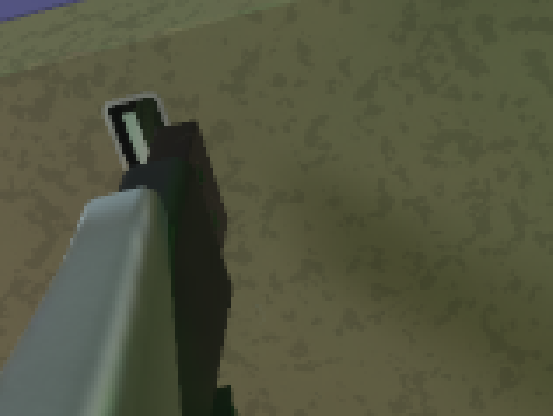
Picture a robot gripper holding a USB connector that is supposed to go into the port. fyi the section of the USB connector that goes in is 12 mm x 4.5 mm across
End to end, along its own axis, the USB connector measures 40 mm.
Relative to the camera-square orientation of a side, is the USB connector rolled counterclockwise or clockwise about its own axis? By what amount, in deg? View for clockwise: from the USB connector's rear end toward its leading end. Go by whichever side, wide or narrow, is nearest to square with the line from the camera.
27.7 degrees counterclockwise
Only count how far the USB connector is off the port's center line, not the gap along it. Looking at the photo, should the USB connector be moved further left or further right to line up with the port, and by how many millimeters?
Further left, 5 mm
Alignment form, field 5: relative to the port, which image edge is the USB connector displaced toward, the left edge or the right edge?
Right edge
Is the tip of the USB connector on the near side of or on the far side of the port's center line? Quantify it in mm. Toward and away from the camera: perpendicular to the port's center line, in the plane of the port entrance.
2 mm to the near side
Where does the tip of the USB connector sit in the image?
(192, 174)
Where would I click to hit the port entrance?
(149, 154)
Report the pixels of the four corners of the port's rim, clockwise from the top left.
(106, 107), (154, 95), (191, 200), (145, 211)
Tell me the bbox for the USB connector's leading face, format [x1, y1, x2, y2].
[154, 118, 229, 228]
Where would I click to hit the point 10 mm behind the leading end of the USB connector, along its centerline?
(181, 223)
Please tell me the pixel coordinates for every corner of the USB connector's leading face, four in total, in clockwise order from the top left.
(154, 127), (197, 118), (229, 220), (187, 228)
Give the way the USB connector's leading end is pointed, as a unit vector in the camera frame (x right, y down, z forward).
[0.12, -0.53, 0.84]
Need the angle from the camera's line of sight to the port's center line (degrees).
28.7
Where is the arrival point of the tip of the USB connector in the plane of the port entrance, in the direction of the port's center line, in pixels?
(198, 148)
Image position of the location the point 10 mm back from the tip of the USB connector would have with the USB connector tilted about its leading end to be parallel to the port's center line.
(181, 223)
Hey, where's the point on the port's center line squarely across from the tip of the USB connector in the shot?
(142, 180)
